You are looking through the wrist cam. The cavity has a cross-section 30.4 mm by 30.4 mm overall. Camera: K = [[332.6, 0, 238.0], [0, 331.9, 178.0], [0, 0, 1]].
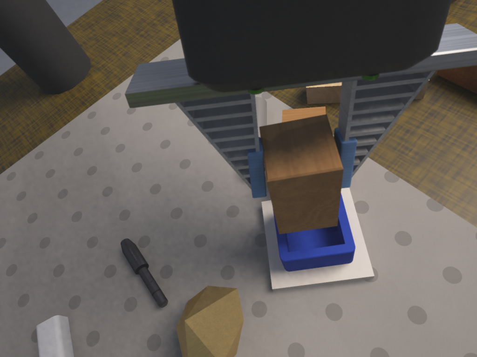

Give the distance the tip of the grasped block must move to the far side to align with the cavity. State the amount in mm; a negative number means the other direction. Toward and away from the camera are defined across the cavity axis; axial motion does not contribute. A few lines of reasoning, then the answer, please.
Tip at (302,205), cavity at (310,222)
Gap along the axis ≈ 16.8 mm
Pushed straight in, it lands at (304,218)
Its miss has a component of 4.4 px to the far side
Scale that way ≈ 1.66 px/mm
Offset = 4.4 / 1.66 = 2.7 mm
So: -2.7
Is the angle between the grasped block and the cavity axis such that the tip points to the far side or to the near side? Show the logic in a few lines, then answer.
Tip at (302,205)
50 mm back along its center line: (298,145)
If it were straight, that would be at (294,152)
The difference has a component of 5.8 px to the far side
At about 2.07 px/mm, that's 5.8 / 2.07 = 2.8 mm
Its top leans asin(2.8 / 50) = 3° that way, so its tip points to the near side
So: Near side
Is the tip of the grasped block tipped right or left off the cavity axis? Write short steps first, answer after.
Tip at (302,205)
50 mm back along its center line: (298,145)
If it were straight, that would be at (294,152)
The difference has a component of 4.9 px right
At about 2.56 px/mm, that's 4.9 / 2.56 = 1.9 mm
Its top leans asin(1.9 / 50) = 2° that way, so its tip points left
So: Left
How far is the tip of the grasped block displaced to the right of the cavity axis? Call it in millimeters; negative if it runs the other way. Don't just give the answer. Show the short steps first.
Tip at (302,205), cavity at (310,222)
Gap along the axis ≈ 16.8 mm
Pushed straight in, it lands at (304,218)
Its miss has a component of 5.3 px left
Scale that way ≈ 1.82 px/mm
Offset = 5.3 / 1.82 = 2.9 mm
So: -2.9
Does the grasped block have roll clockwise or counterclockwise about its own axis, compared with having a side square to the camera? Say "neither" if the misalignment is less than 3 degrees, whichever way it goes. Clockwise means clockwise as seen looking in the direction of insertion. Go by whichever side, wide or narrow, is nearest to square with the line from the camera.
Counterclockwise
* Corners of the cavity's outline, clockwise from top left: (280,202), (332,193), (345,243), (287,252)
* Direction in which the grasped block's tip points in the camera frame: [0.20, 0.54, 0.82]
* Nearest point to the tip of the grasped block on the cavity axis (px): (309,209)
